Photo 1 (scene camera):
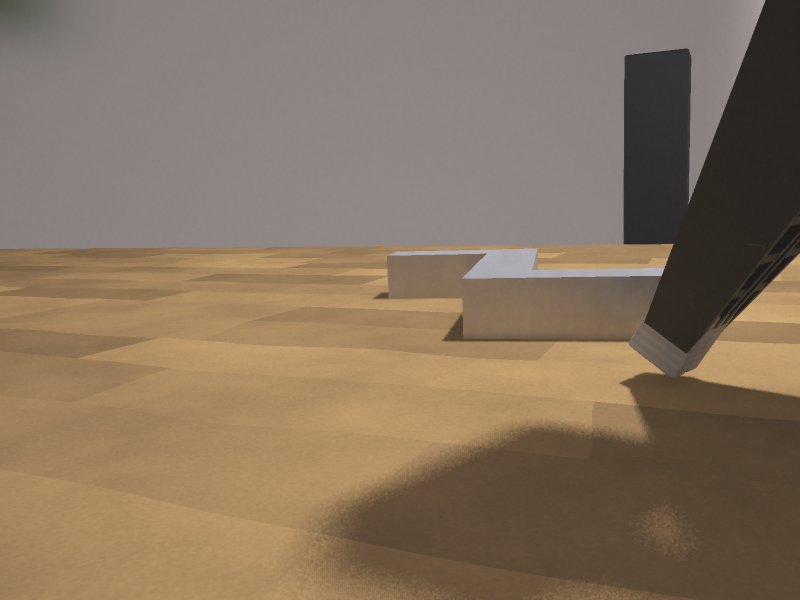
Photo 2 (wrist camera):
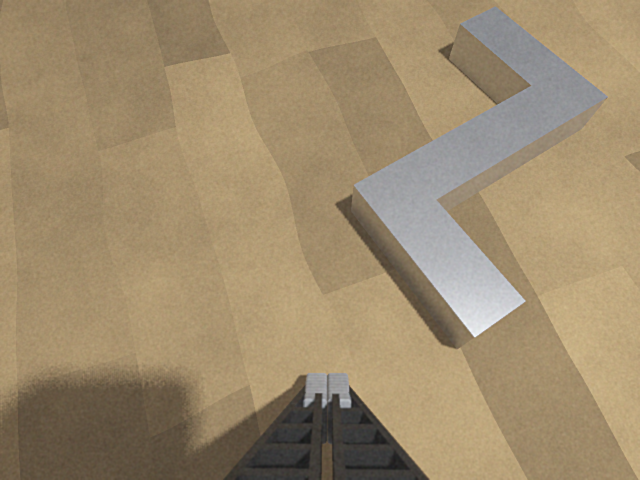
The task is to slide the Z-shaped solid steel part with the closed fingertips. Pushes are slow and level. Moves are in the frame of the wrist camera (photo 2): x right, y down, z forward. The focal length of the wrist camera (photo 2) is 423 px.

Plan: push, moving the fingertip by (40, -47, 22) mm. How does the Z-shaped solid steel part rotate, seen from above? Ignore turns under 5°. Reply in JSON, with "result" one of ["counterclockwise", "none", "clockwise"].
{"result": "none"}
